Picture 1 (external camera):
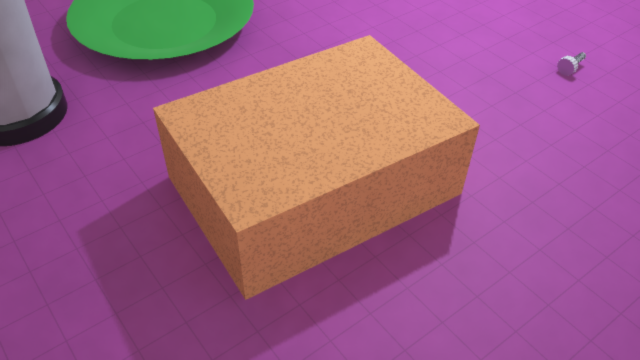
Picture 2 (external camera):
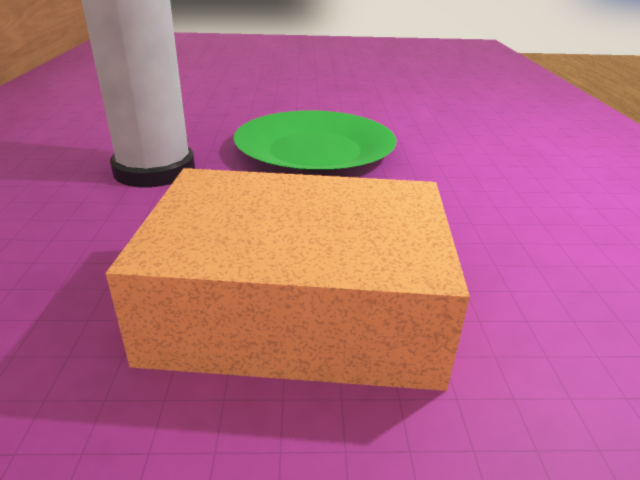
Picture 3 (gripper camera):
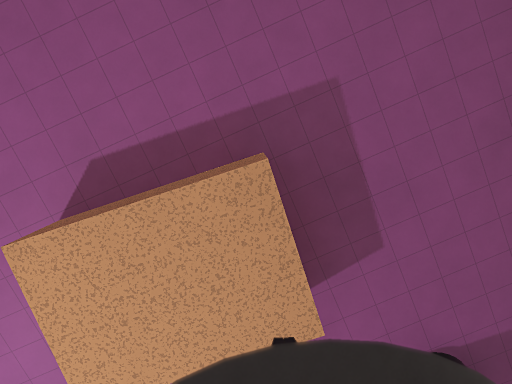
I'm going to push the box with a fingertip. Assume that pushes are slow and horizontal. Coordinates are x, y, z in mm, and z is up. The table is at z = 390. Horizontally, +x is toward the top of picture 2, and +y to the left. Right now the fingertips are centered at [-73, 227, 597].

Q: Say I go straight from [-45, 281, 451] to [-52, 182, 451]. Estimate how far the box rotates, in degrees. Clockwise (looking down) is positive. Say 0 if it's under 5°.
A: 0
